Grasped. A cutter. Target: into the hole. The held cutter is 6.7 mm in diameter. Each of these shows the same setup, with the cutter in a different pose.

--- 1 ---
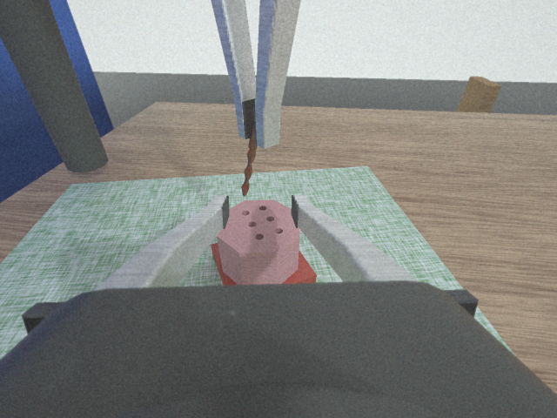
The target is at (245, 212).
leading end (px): (244, 193)
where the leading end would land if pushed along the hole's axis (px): (245, 210)

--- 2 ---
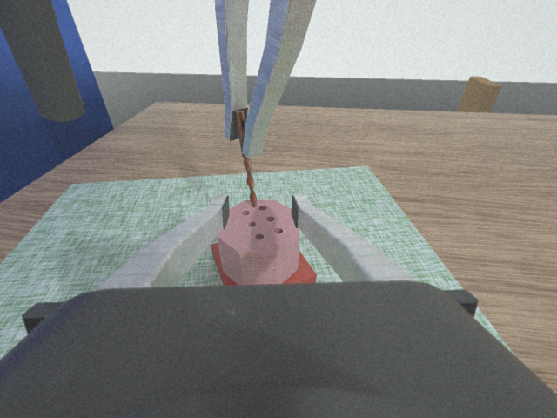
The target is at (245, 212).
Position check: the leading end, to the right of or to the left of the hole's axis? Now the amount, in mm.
right, 8.4 mm
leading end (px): (254, 205)
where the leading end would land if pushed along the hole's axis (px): (254, 206)

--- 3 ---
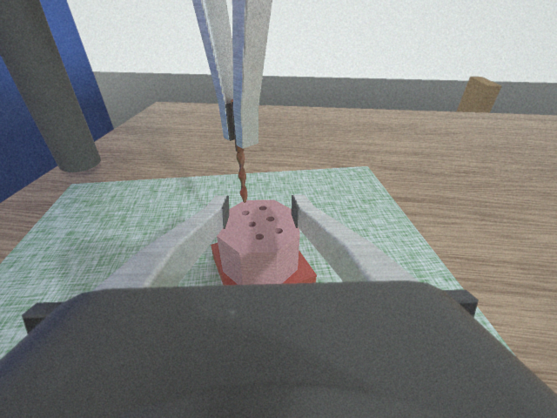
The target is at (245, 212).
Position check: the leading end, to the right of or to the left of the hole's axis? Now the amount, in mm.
0.0 mm
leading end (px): (244, 200)
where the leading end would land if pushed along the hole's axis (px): (245, 212)

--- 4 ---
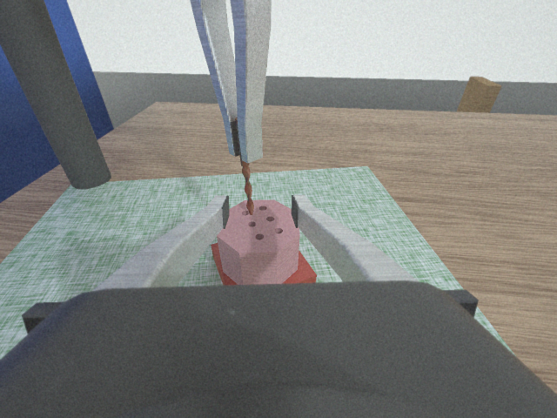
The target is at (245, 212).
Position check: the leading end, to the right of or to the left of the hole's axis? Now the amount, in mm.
right, 4.9 mm
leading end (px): (251, 213)
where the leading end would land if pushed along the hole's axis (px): (251, 213)

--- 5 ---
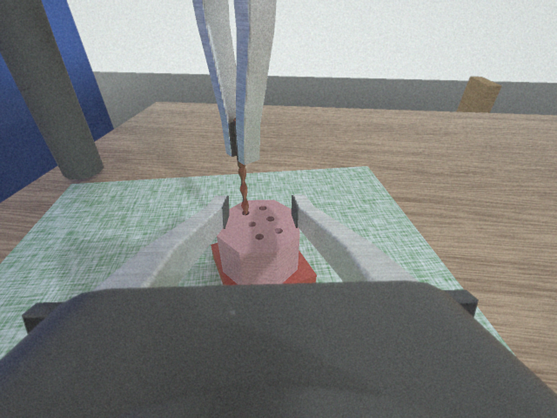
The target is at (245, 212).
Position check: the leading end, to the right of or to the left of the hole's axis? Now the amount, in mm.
right, 0.1 mm
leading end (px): (245, 212)
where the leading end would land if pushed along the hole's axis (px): (245, 212)

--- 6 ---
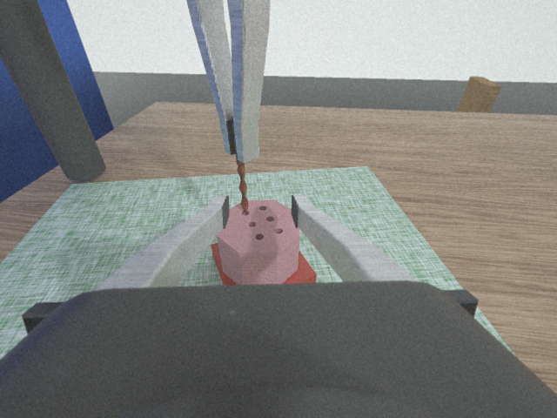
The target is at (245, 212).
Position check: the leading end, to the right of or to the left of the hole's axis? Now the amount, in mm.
left, 0.2 mm
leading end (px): (245, 210)
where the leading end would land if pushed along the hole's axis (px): (245, 212)

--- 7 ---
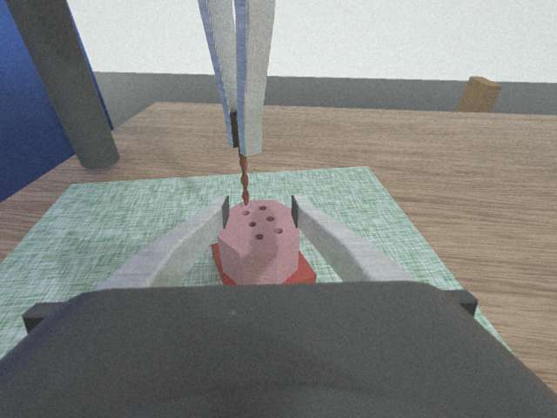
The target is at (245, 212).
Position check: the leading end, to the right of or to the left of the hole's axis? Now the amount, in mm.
right, 1.1 mm
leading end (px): (245, 203)
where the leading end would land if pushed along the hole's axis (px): (246, 209)

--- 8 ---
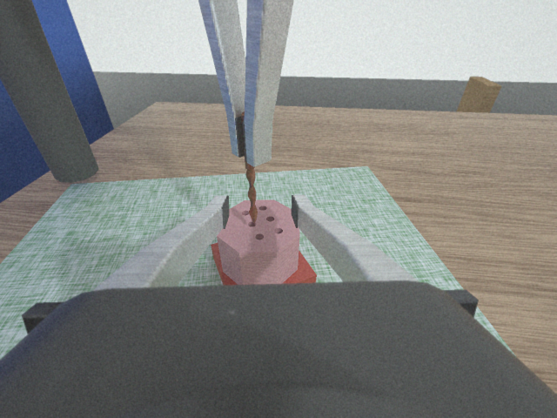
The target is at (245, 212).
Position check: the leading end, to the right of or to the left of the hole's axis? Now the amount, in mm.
right, 6.4 mm
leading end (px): (253, 220)
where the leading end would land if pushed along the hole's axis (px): (254, 232)
